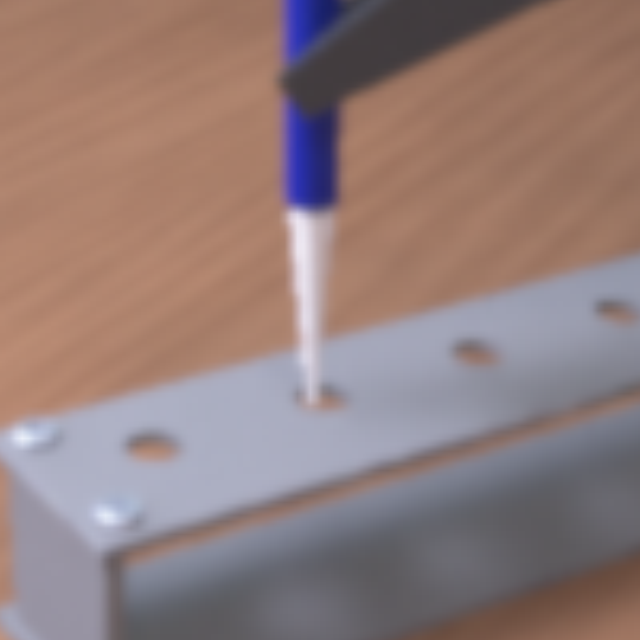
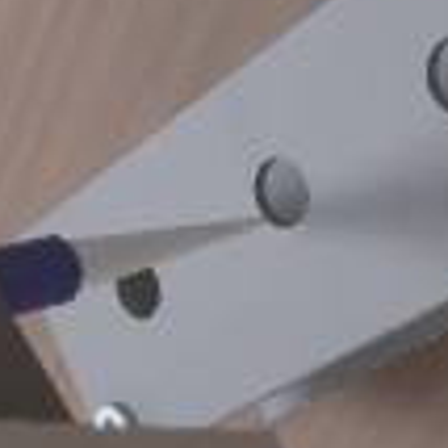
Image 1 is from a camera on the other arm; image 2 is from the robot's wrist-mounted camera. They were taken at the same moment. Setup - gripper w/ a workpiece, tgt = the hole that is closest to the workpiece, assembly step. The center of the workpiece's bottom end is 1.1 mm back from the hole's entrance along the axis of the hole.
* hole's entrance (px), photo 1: (322, 397)
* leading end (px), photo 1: (312, 401)
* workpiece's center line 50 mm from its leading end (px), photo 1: (312, 58)
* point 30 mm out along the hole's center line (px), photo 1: (331, 203)
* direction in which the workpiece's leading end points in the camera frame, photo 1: [0.02, 0.84, 0.54]
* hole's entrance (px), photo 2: (281, 193)
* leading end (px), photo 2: (264, 221)
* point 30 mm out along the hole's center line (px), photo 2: (85, 244)
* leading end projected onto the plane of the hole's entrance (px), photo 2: (271, 219)
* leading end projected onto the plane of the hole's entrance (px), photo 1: (312, 408)

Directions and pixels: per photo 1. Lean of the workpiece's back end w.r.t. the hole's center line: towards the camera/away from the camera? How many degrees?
away, 0.8 degrees

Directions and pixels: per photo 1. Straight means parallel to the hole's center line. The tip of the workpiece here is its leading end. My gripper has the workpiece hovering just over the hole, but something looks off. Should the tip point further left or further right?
Further left.

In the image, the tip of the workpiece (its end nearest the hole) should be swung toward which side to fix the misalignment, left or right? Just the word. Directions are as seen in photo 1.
left

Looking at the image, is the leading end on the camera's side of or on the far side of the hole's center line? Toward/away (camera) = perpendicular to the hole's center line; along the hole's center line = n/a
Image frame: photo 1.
camera's side

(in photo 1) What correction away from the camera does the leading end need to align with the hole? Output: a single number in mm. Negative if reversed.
+3.3

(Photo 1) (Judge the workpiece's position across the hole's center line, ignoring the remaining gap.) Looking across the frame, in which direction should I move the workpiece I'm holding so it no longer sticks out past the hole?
To the right.

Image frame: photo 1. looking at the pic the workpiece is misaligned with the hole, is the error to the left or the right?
to the left

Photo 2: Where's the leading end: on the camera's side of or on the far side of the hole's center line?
far side

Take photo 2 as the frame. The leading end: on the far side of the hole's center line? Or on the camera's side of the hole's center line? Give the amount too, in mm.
far side, 2.5 mm
